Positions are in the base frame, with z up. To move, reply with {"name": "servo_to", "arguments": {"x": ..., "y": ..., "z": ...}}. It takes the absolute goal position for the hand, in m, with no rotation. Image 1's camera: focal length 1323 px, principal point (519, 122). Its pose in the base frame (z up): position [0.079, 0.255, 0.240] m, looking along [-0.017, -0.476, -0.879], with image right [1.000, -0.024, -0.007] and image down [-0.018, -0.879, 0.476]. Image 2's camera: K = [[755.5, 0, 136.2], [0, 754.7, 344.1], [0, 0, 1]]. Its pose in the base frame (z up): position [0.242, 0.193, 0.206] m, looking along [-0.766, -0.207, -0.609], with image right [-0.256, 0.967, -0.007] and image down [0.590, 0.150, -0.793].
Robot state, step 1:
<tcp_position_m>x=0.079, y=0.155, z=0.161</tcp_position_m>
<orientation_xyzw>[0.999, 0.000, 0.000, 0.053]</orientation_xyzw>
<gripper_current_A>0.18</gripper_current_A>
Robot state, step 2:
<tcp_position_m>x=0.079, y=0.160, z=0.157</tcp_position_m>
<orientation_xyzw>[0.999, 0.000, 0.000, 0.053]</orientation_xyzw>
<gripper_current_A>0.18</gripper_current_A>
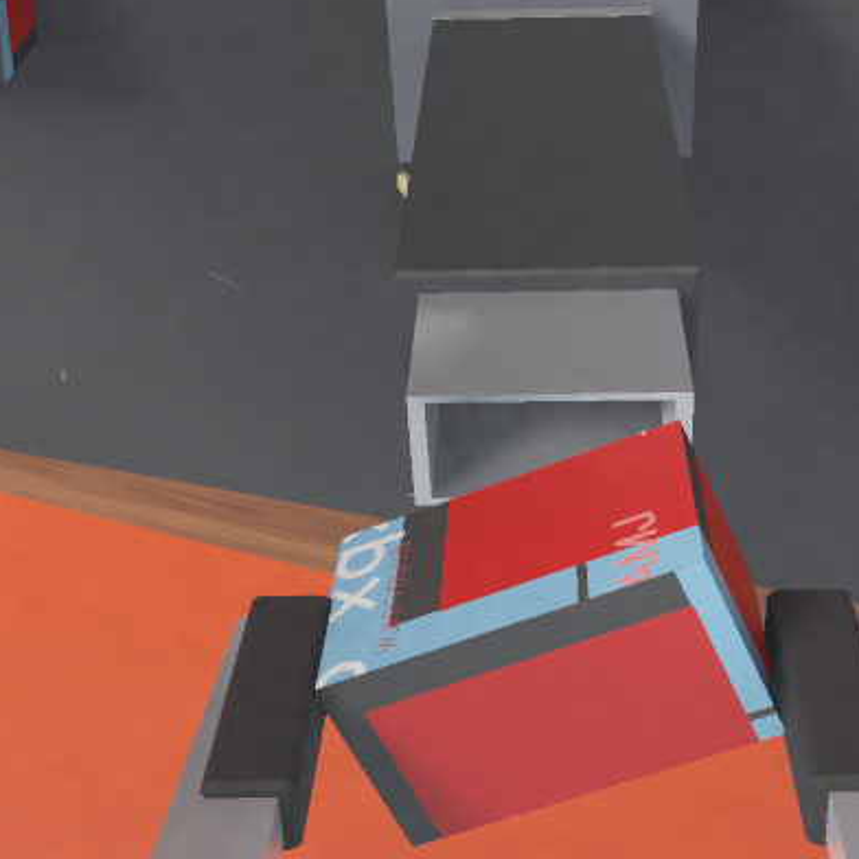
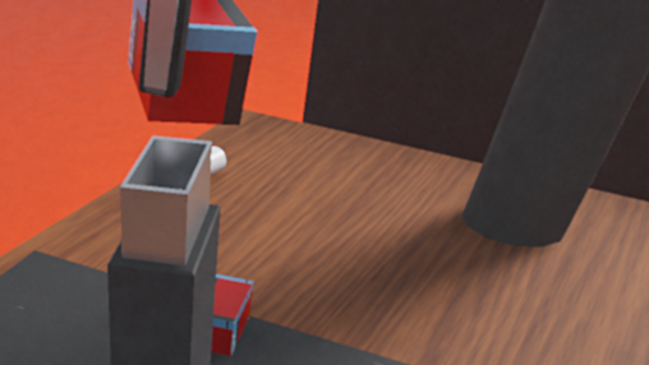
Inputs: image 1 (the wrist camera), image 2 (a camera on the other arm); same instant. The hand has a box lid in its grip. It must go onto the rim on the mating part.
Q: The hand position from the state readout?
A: x=0.079, y=0.160, z=0.157
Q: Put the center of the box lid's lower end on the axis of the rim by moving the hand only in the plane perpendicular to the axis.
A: {"name": "servo_to", "arguments": {"x": 0.079, "y": 0.158, "z": 0.157}}
